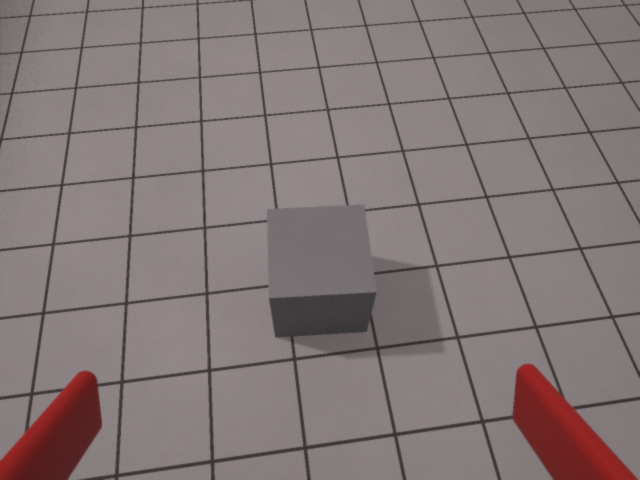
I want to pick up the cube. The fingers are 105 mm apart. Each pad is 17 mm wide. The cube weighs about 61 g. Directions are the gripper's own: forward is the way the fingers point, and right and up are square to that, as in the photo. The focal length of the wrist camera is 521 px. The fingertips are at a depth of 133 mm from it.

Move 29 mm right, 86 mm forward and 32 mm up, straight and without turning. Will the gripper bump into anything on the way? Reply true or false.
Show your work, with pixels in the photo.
Path of the gripper's tip: (308, 395) to (379, 211)
Height above the table: 84 mm to 46 mm
Nothing is in the way.
Answer: false

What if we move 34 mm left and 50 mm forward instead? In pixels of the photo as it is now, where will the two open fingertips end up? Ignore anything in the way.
(59, 323) and (361, 319)

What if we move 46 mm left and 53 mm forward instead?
(24, 321) and (325, 317)

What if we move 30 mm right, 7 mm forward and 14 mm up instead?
(223, 335) and (617, 329)

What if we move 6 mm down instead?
(103, 420) and (510, 412)

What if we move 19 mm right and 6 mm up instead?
(174, 377) and (585, 370)

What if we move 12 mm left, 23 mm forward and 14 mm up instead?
(86, 315) and (446, 310)

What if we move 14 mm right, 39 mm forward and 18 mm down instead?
(195, 383) and (505, 378)

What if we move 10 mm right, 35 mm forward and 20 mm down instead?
(178, 396) and (495, 391)
